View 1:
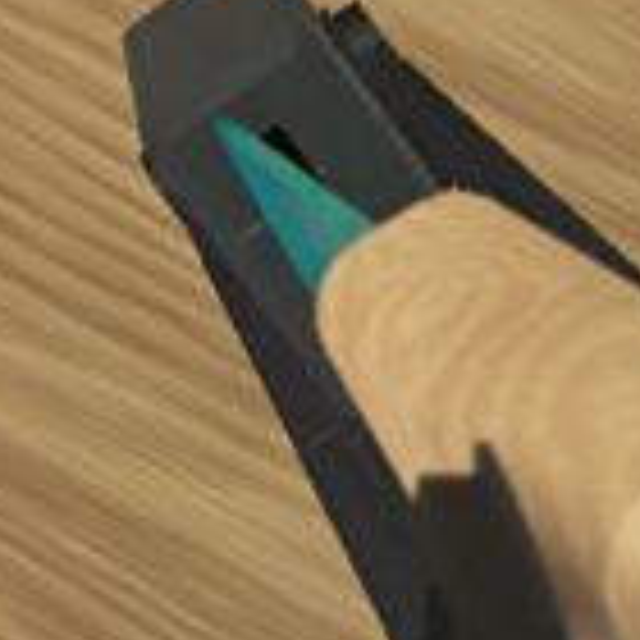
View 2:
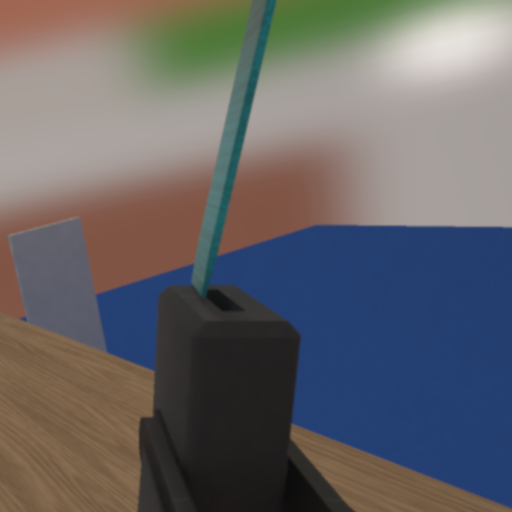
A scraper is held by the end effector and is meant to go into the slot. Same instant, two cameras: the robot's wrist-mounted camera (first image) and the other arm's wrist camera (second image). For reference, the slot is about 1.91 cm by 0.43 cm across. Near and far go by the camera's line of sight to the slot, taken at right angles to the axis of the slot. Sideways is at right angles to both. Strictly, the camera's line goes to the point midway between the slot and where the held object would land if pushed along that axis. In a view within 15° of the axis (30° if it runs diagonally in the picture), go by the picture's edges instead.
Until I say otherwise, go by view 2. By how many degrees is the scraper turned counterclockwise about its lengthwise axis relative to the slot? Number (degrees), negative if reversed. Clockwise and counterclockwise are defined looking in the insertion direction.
-7
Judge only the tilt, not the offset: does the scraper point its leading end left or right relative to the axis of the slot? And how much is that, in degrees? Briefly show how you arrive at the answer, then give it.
Leading end at (197, 289)
30 mm back along its center line: (233, 130)
If it were straight, that would be at (208, 128)
The difference has a component of 25.9 px right
At about 5.65 px/mm, that's 25.9 / 5.65 = 4.6 mm
Its rear end leans asin(4.6 / 30) = 9° that way, so its leading end points left
Answer: left, 9 degrees
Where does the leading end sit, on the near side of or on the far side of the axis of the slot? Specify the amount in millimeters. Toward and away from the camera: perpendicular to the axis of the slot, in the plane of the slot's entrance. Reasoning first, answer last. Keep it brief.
View 2: leading end at (197, 289), slot at (219, 299)
View 1: leading end at (261, 198), slot at (322, 222)
Let g be the gap along the axis, d the offset away from view 2's camera, and s the offset to the right in view 2
s ≈ -4.2 mm
In view 2 it looks 1.8 mm out along the axis: 0.98 g + 0.21 d = 1.8
In view 1 it looks -3.8 mm out along the axis: 0.31 g - 0.95 d + 0.01 s = -3.8
Solving: g = 0.9 mm, d = 4.3 mm
Answer: far side, 4.3 mm
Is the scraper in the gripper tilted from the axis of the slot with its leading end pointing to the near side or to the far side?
near side
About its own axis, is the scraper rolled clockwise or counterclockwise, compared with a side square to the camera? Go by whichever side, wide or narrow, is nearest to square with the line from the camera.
counterclockwise
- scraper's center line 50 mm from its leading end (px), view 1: (420, 330)
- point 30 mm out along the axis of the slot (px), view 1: (367, 336)
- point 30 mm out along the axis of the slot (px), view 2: (231, 132)
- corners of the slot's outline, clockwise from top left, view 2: (196, 289), (217, 289), (246, 311), (222, 311)
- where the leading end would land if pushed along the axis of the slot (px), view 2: (197, 293)
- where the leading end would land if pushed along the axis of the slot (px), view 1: (260, 195)
